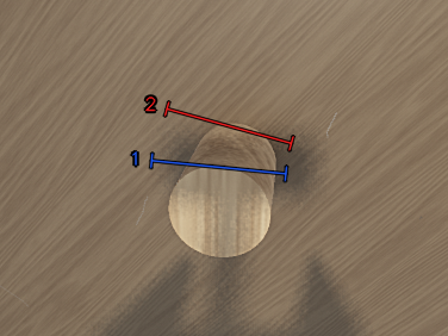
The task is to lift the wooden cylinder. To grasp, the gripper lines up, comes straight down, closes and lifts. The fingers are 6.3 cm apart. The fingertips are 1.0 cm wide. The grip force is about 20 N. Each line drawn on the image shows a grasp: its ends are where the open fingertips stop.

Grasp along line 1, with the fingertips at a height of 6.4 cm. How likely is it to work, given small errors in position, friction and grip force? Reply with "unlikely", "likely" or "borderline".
unlikely
